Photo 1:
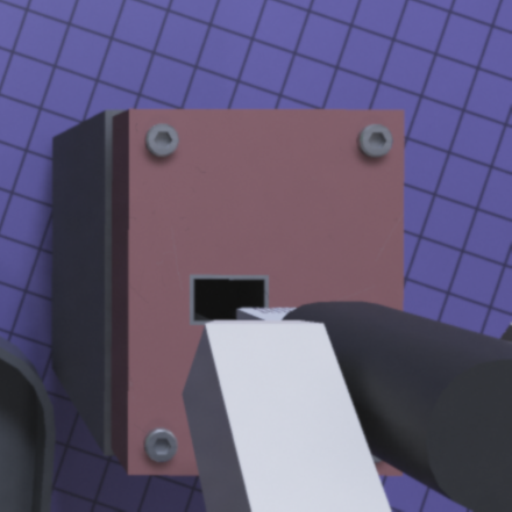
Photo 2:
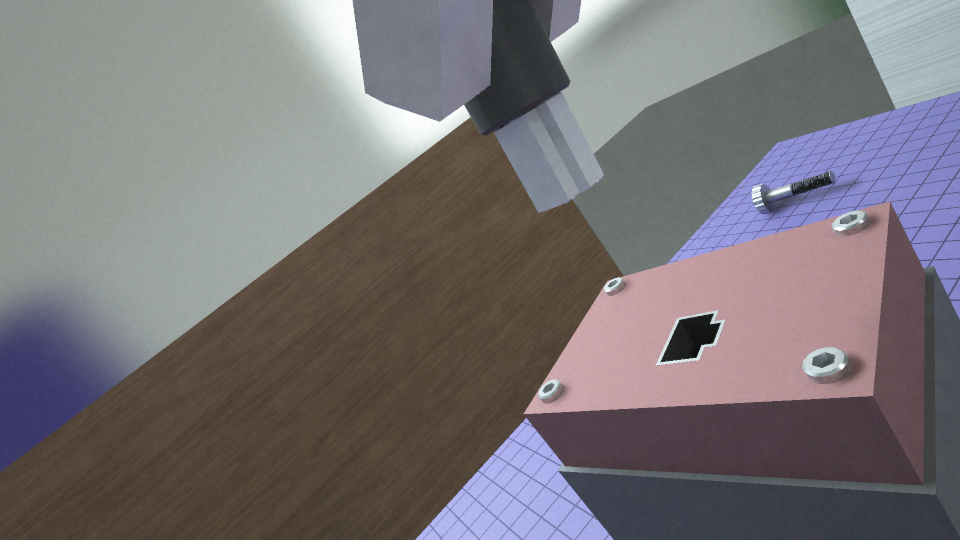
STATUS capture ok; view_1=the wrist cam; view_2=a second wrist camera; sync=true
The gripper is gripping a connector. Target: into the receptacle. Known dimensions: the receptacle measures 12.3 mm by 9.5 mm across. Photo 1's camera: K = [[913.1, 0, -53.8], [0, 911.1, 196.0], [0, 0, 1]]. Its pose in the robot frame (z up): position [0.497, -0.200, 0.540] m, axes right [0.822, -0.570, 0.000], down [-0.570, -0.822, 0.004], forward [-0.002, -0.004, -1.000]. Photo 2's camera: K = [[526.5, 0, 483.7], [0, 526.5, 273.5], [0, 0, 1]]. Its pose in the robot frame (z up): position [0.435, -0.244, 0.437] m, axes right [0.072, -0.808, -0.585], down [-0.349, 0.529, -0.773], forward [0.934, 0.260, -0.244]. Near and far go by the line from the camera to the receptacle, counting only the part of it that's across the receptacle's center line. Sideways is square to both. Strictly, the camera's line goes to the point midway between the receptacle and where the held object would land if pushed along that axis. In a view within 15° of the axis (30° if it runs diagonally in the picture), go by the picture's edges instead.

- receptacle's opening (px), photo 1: [229, 299]
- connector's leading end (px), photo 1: [277, 331]
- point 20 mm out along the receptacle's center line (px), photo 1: [269, 315]
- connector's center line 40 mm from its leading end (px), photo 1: [481, 417]
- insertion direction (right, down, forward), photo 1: [0.00, 0.00, 1.00]
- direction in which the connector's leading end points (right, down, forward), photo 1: [-0.10, -0.05, 0.99]
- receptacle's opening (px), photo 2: [687, 337]
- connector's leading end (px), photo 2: [571, 193]
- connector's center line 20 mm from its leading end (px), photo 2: [511, 82]
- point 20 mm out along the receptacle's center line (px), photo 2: [632, 254]
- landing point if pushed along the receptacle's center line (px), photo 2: [680, 355]
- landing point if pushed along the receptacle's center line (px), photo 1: [201, 300]
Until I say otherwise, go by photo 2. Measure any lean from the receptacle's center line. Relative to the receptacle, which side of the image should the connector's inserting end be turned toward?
Right
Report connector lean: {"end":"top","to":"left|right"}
{"end":"top","to":"right"}
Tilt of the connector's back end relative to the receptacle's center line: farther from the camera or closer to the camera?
farther
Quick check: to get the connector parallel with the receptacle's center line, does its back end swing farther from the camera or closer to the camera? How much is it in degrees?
closer, 3°
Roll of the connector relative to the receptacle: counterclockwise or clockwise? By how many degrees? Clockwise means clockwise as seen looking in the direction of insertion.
0°
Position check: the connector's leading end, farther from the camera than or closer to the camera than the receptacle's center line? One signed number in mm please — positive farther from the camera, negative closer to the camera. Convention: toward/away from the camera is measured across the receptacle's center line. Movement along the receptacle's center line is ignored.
-3.9
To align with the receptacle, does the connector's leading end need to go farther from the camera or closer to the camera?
farther
